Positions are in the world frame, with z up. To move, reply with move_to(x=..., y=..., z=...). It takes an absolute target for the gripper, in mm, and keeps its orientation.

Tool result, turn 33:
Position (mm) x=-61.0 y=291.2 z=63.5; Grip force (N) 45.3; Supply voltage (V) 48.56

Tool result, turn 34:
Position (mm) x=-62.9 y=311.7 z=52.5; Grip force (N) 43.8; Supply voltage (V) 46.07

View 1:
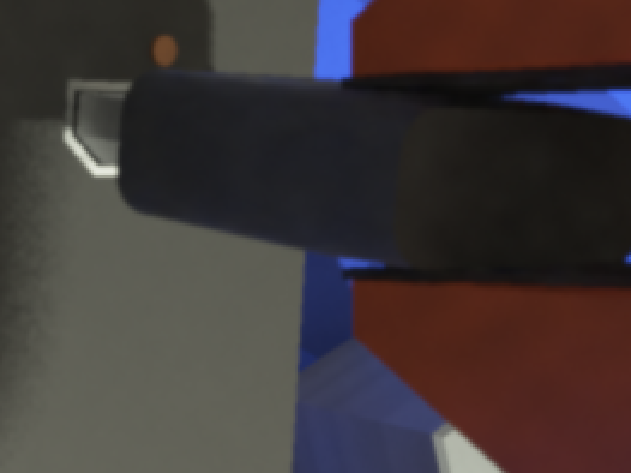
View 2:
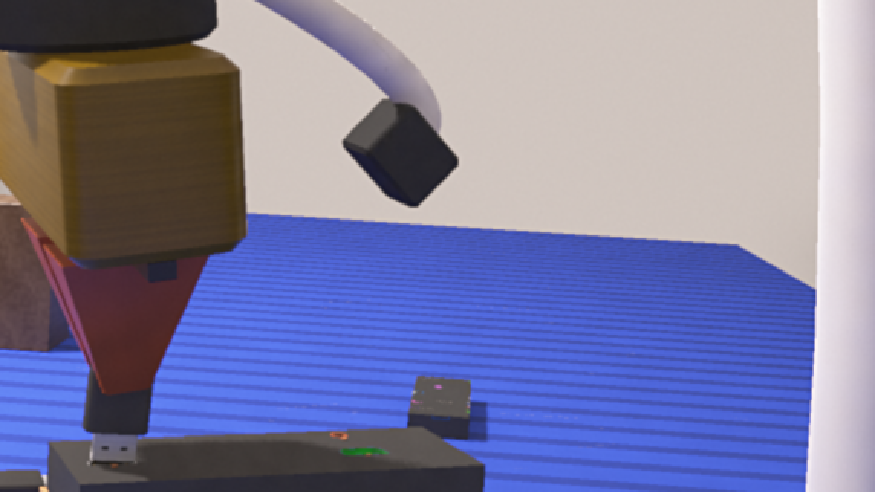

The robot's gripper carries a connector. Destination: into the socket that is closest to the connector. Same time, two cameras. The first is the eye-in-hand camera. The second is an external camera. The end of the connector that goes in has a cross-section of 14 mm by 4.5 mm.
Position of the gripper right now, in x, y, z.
x=-62.9 y=311.7 z=52.5
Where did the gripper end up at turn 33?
x=-61.0 y=291.2 z=63.5
